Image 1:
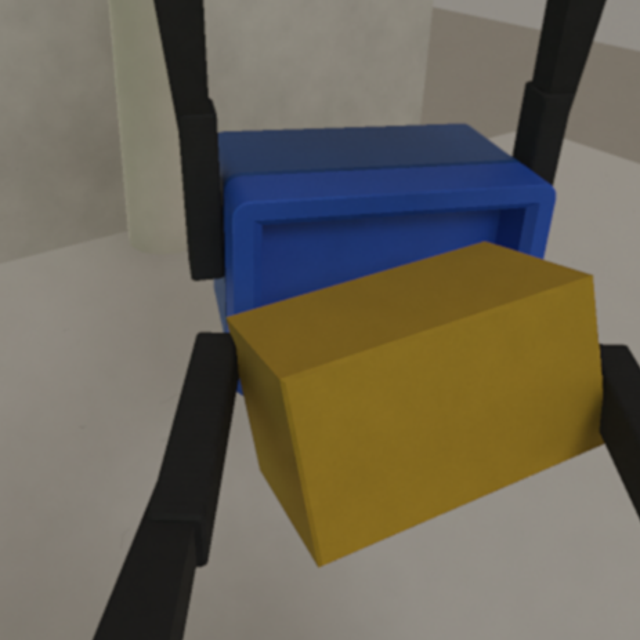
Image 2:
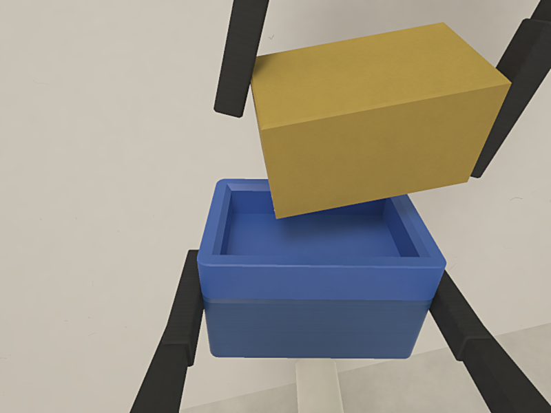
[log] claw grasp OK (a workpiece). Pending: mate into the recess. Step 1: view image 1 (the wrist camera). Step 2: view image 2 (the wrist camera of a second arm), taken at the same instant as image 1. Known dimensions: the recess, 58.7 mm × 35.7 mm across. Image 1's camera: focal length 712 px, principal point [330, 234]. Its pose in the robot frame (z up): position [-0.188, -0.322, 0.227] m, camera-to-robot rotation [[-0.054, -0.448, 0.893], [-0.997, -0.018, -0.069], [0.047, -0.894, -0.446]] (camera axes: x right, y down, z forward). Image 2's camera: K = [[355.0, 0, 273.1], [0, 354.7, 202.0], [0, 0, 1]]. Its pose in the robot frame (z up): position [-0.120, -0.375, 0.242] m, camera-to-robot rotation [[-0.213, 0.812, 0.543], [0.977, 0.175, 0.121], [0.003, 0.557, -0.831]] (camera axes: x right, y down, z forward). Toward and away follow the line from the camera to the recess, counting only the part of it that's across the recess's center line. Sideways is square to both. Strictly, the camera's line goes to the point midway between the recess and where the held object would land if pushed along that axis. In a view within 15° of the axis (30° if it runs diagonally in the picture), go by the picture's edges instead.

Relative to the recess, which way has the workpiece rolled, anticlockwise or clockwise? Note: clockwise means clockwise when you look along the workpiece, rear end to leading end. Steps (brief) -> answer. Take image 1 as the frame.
Across its leading end, its midline runs from [245, 393] to [489, 312]
Matched to the recess, that would run from [242, 374] to [490, 329]
So it's rolled about 8° anticlockwise
Final answer: anticlockwise
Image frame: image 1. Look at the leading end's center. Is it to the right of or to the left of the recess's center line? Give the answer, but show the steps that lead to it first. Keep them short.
Leading end at [375, 350], recess at [395, 293]
Gap along the axis ≈ 18.8 mm
Pushed straight in, it lands at [348, 299]
Its miss has a component of 44.2 px to the left
Scale that way ≈ 4.61 px/mm
Offset = 44.2 / 4.61 = 9.6 mm
Final answer: left
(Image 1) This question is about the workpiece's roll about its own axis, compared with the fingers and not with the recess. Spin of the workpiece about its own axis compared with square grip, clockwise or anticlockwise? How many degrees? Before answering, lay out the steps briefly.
Across its leading end, its midline runs from [245, 393] to [489, 312]
Square in the fingers, that would run from [242, 363] to [489, 339]
So it's rolled about 13° anticlockwise
Final answer: anticlockwise, 13°
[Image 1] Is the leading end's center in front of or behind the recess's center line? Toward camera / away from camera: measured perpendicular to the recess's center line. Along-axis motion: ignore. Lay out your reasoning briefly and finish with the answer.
Image 1: leading end at [375, 350], recess at [395, 293]
Image 2: leading end at [355, 164], recess at [314, 215]
Let g be the gap along the axis, d the offset away from image 1's camera, and s the offset to the right in image 1
s ≈ -9.6 mm
In image 1 it looks 7.1 mm out along the axis: 0.6 g + 0.8 d + 0.04 s = 7.1
In image 2 it looks 10.5 mm across the axis (right is positive): -0.62 d - 0.78 s = 10.5
Solving: g = 19.0 mm, d = -4.9 mm
Final answer: in front
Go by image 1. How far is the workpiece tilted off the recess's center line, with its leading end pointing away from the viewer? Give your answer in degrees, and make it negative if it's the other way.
10
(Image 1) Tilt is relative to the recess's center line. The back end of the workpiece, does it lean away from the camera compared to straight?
No
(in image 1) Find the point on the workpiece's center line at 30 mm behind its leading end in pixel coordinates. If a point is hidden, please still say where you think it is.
[458, 412]
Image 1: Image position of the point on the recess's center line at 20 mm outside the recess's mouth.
[429, 345]
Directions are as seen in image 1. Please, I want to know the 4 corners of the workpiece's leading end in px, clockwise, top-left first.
[229, 318], [480, 244], [497, 377], [261, 464]
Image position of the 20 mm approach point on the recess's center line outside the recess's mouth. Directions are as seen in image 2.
[320, 161]
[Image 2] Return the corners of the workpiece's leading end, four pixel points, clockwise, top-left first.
[263, 149], [419, 120], [463, 182], [278, 218]
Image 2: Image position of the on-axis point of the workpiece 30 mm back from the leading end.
[363, 73]
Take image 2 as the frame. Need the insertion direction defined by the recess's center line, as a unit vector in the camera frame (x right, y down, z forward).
[-0.02, 0.83, 0.56]
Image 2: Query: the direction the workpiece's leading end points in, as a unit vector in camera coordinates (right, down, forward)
[0.11, 0.64, 0.76]
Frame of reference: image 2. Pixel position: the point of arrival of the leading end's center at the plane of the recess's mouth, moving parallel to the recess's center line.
[347, 214]
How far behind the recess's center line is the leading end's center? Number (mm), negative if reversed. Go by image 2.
2.7
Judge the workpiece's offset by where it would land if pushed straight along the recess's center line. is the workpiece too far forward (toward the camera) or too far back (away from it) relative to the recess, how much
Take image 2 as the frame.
too far back, 2.7 mm
